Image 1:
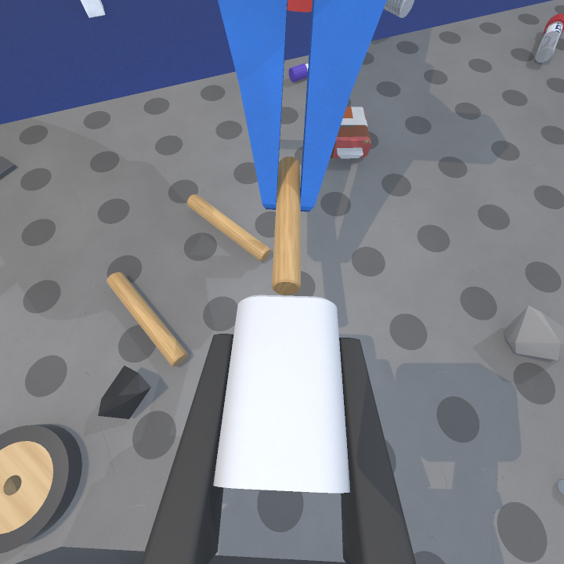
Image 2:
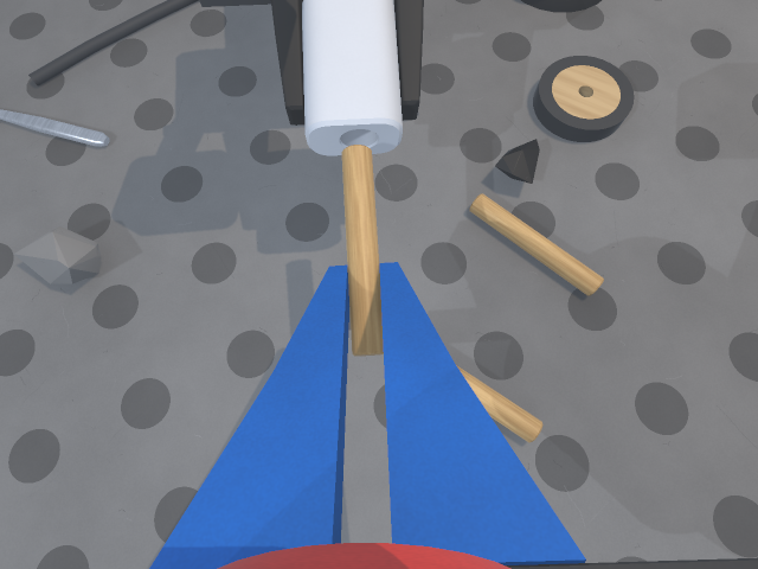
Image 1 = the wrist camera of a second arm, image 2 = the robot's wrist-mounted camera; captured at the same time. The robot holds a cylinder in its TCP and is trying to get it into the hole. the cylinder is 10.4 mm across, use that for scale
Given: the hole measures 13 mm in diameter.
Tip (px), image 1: (286, 288)
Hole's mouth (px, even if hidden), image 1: (282, 309)
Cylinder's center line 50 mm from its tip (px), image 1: (288, 192)
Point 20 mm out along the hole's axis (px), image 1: (284, 263)
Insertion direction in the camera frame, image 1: [-0.04, 0.84, -0.54]
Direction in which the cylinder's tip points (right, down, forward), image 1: [-0.03, 0.85, -0.53]
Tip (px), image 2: (356, 151)
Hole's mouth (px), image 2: (359, 140)
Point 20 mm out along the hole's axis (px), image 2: (361, 193)
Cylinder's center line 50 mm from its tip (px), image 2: (365, 295)
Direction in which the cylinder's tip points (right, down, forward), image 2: [-0.06, -0.98, 0.19]
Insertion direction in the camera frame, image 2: [-0.05, -0.98, 0.18]
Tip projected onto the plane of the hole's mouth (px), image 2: (355, 134)
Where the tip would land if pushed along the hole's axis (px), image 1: (285, 304)
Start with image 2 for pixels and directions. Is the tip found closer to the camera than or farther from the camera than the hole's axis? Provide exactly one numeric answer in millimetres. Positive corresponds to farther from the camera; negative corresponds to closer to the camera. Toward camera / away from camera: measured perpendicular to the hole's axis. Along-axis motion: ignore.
-3.9
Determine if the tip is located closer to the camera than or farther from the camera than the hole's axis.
Closer
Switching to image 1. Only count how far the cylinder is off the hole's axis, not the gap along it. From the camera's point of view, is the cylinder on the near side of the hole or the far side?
The near side.
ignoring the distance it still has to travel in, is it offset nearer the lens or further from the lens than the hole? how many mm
nearer the lens, 3.9 mm
